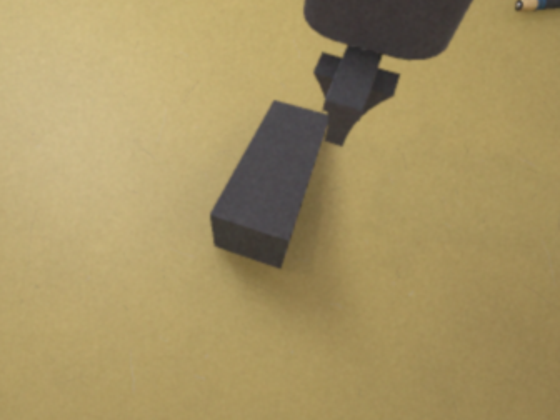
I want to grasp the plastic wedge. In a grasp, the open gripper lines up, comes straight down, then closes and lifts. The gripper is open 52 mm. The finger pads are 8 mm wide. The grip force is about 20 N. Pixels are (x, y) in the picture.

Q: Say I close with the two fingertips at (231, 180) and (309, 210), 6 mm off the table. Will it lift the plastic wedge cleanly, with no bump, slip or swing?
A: Yes.
